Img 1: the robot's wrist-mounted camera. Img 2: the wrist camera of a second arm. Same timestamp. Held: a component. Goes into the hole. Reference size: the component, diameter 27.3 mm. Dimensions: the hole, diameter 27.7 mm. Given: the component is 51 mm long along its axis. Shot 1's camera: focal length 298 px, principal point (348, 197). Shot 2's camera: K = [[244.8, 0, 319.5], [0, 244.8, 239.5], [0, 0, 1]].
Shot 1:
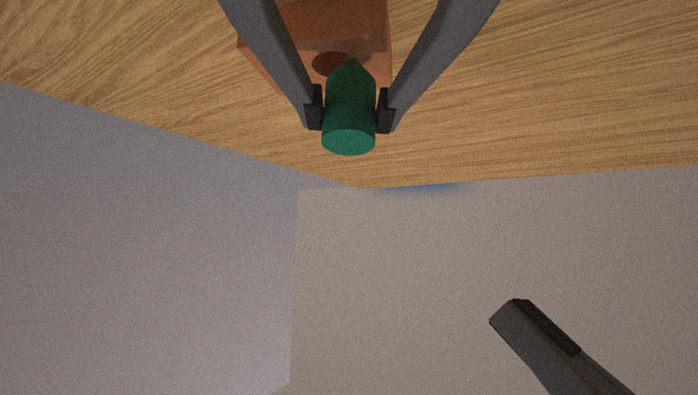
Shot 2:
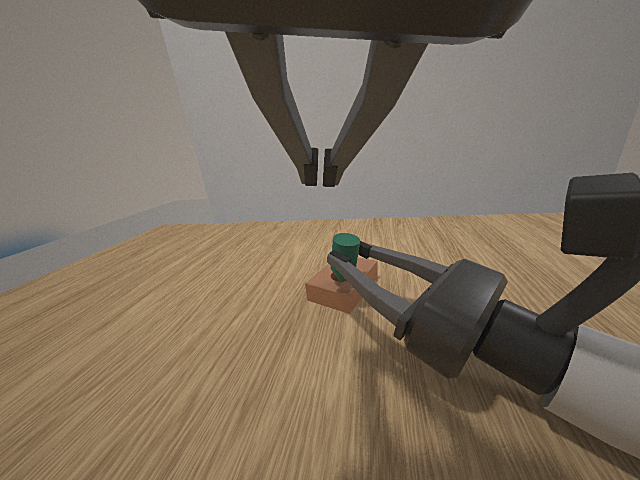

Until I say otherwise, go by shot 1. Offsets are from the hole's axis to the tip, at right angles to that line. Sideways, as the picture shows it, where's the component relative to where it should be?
Too far right
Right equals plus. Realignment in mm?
-9.5 mm
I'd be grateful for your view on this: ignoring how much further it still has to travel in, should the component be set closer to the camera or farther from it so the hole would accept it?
farther
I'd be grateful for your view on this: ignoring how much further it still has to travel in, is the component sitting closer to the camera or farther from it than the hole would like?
closer
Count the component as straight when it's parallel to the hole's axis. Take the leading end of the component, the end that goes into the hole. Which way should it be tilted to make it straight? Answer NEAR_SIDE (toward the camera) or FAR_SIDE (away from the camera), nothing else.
NEAR_SIDE
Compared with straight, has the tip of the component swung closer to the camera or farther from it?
farther
